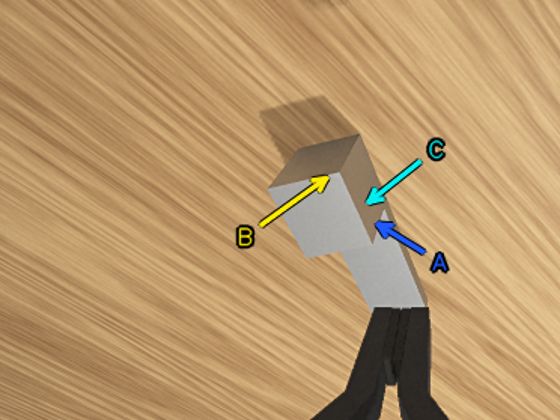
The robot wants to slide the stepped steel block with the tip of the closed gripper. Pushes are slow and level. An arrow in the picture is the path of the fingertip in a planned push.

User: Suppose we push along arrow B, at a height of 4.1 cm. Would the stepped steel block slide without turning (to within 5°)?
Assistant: No.
